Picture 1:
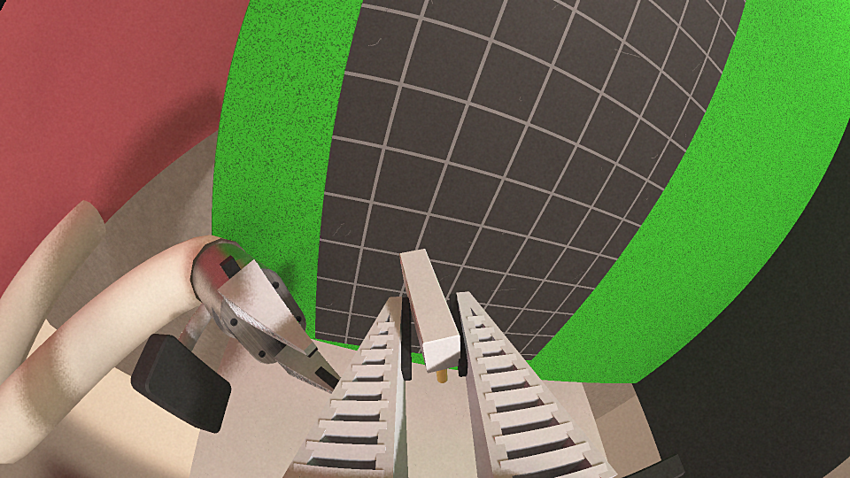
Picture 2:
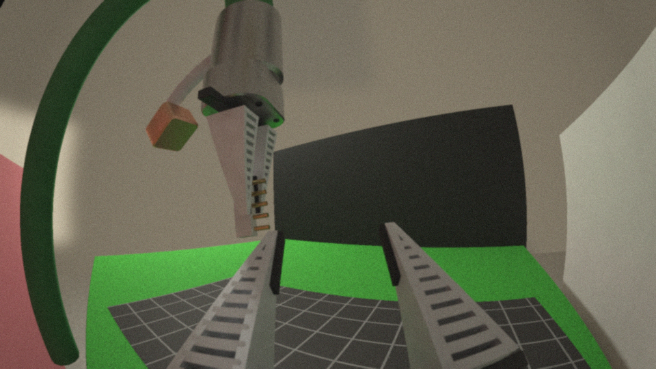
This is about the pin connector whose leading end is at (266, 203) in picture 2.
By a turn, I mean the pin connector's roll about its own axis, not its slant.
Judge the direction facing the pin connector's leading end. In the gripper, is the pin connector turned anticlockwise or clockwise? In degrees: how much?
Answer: clockwise, 10°

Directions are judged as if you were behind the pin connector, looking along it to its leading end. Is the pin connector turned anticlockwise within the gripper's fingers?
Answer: yes
